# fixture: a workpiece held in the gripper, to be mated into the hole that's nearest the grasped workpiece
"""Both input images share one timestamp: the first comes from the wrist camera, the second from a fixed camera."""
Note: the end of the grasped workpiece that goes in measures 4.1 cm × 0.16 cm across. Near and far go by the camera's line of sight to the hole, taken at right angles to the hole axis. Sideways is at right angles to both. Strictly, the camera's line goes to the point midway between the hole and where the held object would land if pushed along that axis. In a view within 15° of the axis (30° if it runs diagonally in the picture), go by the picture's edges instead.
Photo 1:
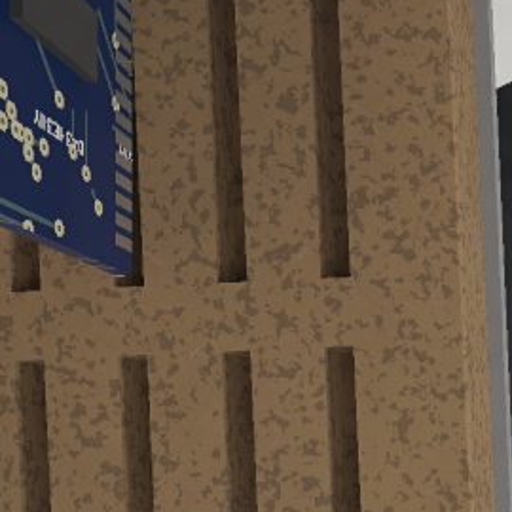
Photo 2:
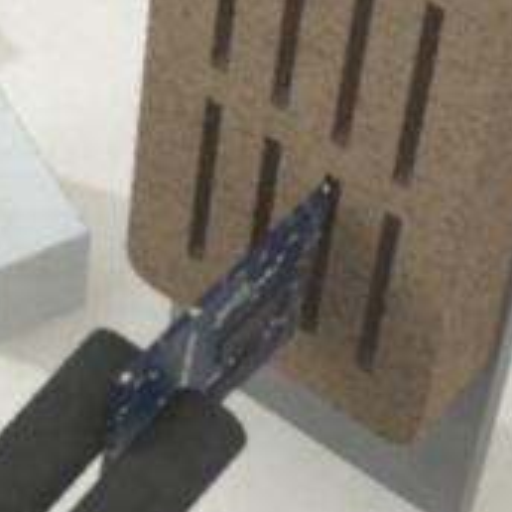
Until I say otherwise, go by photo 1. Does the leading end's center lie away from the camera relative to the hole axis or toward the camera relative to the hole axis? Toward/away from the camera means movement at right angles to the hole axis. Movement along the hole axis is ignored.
toward
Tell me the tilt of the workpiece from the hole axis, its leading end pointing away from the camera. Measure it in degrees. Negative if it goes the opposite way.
3
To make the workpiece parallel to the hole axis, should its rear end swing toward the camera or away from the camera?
away
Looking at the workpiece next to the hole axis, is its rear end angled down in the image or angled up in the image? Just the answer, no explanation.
up
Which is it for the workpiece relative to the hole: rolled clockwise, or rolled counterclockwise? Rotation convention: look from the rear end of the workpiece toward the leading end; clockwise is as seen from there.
clockwise
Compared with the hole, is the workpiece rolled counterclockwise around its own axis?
no
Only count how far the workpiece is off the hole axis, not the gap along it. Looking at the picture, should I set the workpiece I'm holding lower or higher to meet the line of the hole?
lower
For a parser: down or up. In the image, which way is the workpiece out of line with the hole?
up
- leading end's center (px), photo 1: (124, 75)
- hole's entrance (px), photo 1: (119, 81)
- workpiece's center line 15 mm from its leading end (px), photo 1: (49, 4)
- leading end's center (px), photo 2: (308, 259)
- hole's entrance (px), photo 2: (319, 258)
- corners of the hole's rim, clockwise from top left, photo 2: (324, 171), (342, 182), (314, 339), (297, 329)
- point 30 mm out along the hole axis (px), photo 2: (200, 391)
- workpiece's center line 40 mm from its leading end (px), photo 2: (132, 427)
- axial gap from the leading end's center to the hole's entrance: 1.1 mm
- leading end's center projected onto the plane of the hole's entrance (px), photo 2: (313, 254)
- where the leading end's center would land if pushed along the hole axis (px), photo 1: (130, 79)
